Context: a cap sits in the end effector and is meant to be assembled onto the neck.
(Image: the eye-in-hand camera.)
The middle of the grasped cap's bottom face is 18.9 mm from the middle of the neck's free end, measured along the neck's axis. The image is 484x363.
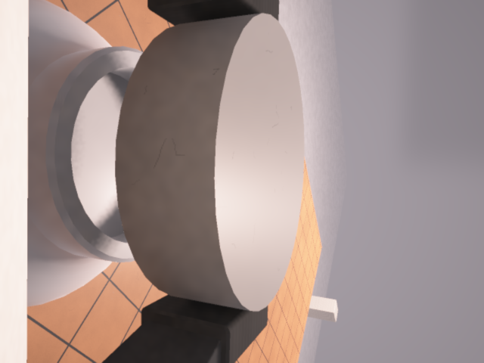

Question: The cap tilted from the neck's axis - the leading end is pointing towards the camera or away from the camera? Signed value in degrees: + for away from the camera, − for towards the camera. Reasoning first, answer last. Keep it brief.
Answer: If it were straight, the cap would be seen about 60° from end-on
It's seen about 62° from end-on
Its tail end leans 62 - 60 = 2° away from the camera, so its leading end points towards the camera
Final answer: -2
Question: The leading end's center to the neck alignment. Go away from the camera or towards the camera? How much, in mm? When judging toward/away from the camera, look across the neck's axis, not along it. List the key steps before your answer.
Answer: Leading end at (203, 163), neck at (143, 156)
Gap along the axis ≈ 18.9 mm
Pushed straight on, it lands at (137, 161)
Its miss has a component of 5.4 px towards the camera
Scale that way ≈ 2.62 px/mm
Offset = 5.4 / 2.62 = 2.1 mm
Final answer: Away, 2.1 mm
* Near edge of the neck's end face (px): (54, 154)
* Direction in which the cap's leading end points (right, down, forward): [-0.93, -0.05, 0.36]
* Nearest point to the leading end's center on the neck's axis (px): (207, 158)
